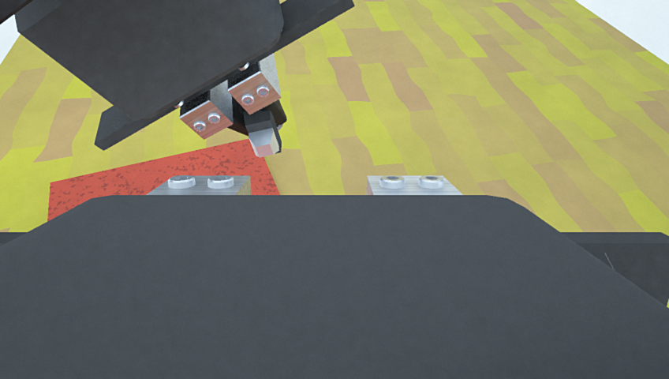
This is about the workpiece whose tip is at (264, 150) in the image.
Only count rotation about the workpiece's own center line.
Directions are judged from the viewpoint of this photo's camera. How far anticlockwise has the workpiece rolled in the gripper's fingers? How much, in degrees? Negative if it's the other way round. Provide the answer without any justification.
-18
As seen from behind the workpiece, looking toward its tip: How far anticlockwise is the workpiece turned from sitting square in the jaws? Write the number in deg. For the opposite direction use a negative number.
+18
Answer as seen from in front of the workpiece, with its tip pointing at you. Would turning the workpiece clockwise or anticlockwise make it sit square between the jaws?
Anticlockwise
